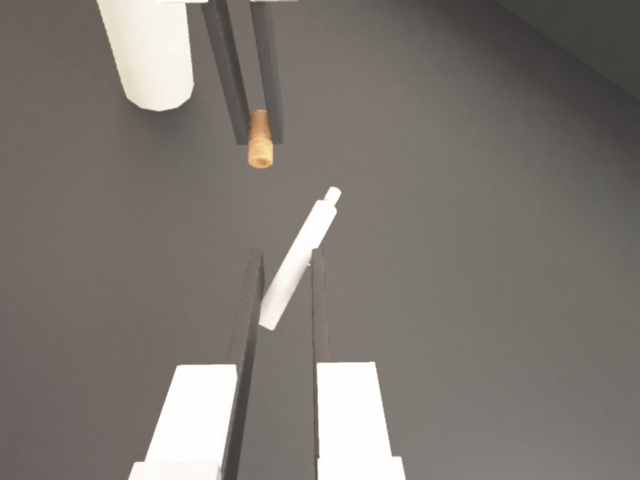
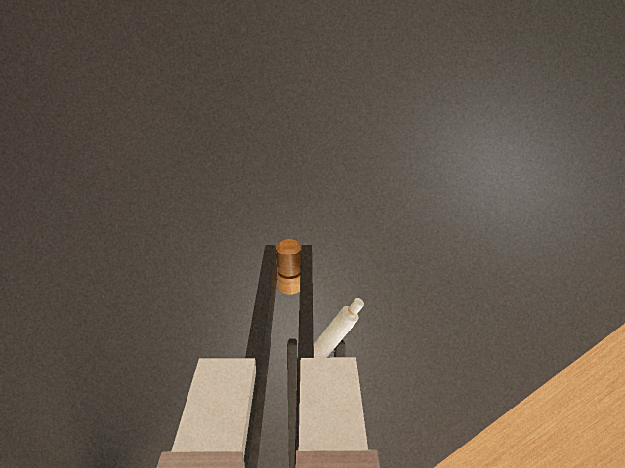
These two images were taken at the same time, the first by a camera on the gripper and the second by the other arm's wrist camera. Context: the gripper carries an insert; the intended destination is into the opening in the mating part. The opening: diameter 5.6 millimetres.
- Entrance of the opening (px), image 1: x=260, y=162
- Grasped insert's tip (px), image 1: x=335, y=190
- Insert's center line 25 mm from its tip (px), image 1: x=308, y=240
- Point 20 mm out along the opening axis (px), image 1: x=259, y=205
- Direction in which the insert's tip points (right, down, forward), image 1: [0.45, -0.84, 0.31]
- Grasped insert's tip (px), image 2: x=359, y=302
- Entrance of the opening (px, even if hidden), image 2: x=290, y=287
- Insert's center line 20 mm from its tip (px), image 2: x=338, y=328
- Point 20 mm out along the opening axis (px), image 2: x=291, y=319
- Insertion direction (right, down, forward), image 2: [0.00, -0.80, -0.59]
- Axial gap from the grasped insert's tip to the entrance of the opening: 12 mm
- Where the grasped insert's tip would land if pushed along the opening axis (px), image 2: x=361, y=282
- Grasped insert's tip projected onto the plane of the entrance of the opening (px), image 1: x=334, y=164
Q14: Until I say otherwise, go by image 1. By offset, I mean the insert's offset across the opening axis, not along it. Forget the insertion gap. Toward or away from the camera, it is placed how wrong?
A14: Too far away from the camera
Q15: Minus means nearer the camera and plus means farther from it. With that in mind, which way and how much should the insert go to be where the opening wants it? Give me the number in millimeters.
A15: -1 mm
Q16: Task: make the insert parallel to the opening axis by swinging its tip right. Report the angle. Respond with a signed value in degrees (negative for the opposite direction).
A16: -28
